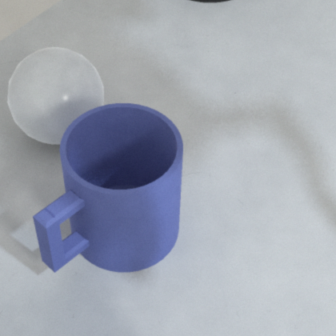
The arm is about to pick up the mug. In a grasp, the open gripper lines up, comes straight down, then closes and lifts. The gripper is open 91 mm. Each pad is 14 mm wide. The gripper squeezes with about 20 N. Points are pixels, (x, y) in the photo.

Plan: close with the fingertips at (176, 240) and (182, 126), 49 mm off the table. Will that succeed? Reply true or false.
false
